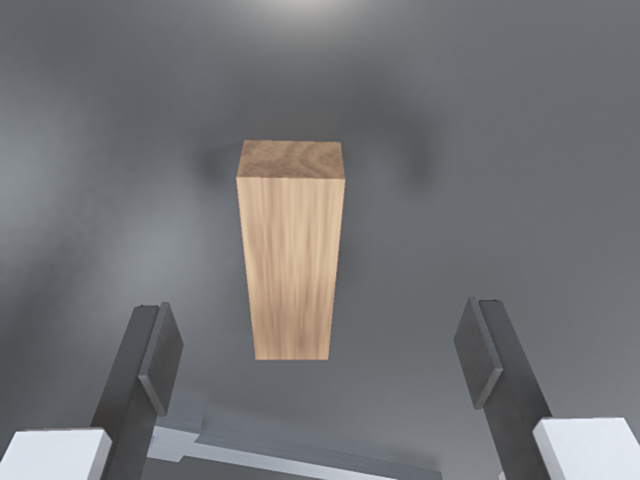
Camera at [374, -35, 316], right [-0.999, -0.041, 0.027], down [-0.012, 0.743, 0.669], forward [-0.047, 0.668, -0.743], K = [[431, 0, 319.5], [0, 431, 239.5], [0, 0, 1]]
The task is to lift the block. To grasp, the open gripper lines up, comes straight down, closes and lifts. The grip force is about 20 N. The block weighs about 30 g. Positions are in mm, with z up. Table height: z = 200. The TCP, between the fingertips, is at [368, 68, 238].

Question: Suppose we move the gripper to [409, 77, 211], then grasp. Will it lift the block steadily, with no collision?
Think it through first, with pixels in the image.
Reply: Open fingertips: [80, 275] and [318, 272]
Their height above the table: 11 mm
Way in: a finger hits the block at [320, 271].
Answer: No.
